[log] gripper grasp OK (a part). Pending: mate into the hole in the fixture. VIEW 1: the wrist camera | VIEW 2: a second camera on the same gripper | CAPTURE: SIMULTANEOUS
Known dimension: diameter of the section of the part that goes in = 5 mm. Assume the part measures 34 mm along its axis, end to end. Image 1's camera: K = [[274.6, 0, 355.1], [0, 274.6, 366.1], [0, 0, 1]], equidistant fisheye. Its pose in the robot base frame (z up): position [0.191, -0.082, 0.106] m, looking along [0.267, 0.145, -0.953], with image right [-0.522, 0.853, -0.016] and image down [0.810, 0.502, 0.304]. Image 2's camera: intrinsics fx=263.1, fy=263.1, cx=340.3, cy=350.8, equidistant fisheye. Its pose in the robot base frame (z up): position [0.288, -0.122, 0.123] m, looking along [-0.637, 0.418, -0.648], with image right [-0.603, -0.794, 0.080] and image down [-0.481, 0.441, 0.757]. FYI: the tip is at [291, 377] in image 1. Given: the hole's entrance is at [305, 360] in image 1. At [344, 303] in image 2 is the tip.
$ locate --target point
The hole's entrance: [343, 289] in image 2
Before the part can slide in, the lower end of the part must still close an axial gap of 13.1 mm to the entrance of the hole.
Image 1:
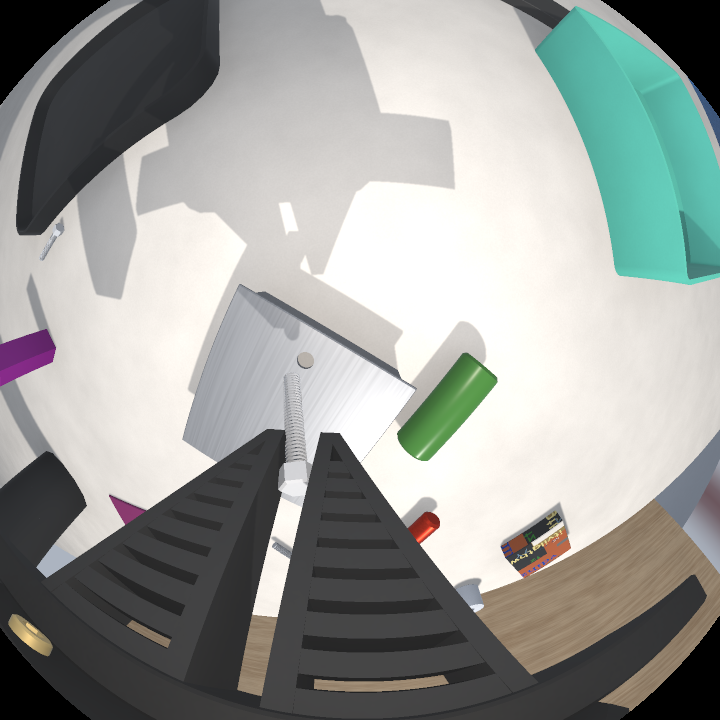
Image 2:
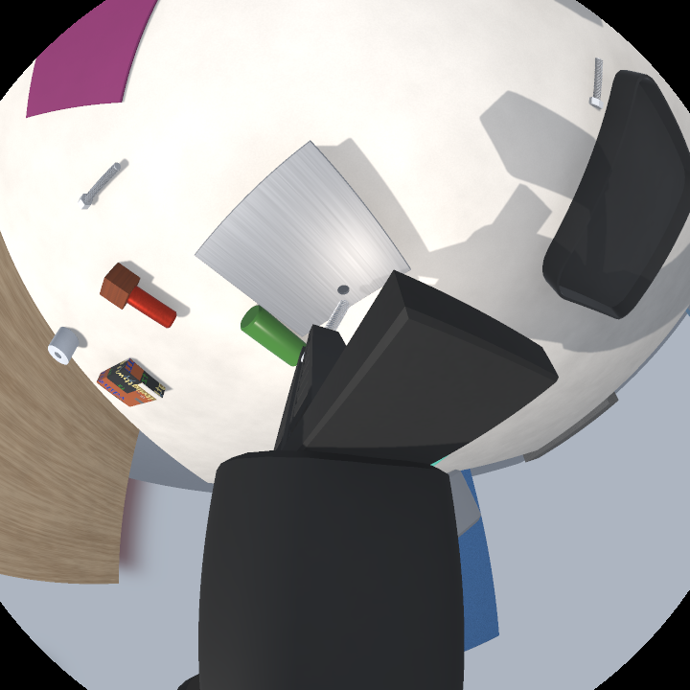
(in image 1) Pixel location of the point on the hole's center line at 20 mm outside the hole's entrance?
[291, 382]
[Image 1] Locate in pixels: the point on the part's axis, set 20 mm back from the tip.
[294, 434]
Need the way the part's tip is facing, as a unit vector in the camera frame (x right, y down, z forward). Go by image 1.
[-0.19, -0.65, 0.74]
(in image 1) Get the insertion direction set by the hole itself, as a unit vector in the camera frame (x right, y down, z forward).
[0.02, -0.30, 0.95]
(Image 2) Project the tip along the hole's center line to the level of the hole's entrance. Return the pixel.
[342, 286]
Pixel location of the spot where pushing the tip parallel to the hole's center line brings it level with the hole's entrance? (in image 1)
[300, 364]
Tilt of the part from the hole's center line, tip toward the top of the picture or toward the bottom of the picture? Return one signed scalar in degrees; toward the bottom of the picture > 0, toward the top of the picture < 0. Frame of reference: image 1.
-23
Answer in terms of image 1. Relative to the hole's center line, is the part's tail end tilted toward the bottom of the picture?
Yes
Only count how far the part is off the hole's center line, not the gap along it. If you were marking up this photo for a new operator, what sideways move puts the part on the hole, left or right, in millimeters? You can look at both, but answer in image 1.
Right, 2 mm
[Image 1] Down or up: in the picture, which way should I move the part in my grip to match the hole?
up
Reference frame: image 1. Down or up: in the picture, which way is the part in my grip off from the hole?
down
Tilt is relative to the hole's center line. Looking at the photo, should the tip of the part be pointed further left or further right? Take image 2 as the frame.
It should be pointed further left.
